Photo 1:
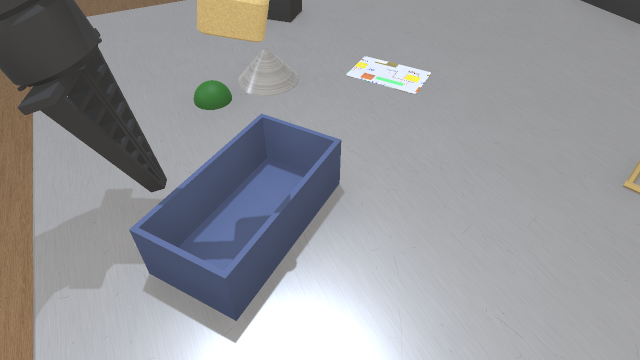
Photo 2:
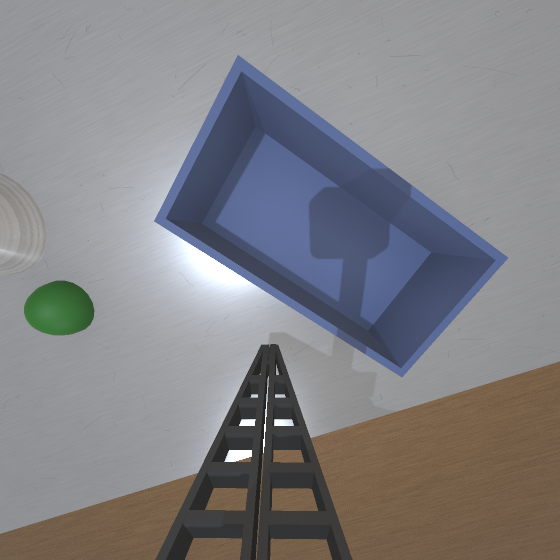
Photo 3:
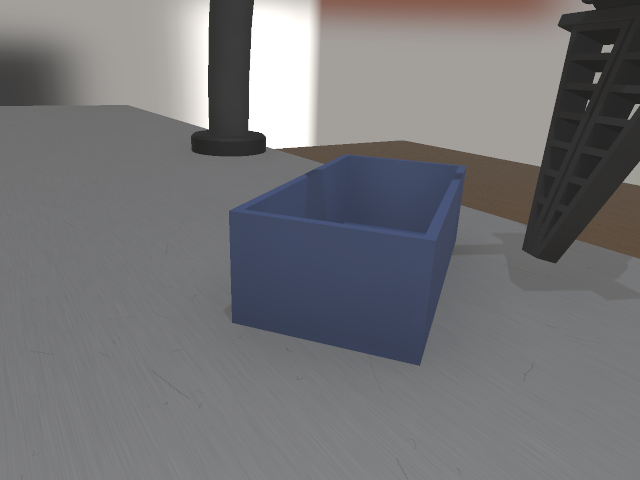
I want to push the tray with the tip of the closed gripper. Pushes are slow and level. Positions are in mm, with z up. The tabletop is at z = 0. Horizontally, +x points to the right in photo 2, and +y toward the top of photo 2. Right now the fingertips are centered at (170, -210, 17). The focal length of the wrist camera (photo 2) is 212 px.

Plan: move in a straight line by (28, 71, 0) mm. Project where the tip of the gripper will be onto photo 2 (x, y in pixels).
(315, 242)

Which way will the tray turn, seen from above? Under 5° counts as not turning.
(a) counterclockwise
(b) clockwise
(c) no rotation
c
